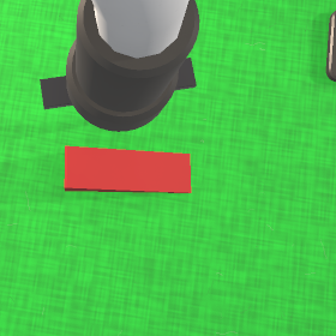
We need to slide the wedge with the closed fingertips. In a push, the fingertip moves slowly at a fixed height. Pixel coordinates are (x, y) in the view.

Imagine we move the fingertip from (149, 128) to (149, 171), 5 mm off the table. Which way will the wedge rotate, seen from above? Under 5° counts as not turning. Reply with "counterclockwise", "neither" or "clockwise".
clockwise
